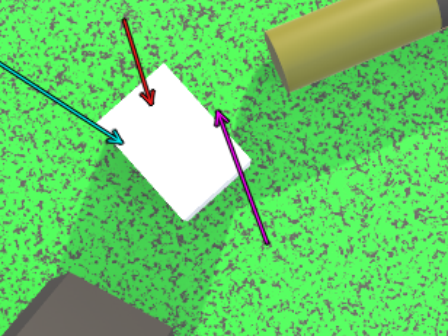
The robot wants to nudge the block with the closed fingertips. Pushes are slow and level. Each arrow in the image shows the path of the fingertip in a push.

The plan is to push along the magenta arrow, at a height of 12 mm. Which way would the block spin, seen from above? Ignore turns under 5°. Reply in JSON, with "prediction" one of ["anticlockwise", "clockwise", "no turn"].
{"prediction": "anticlockwise"}
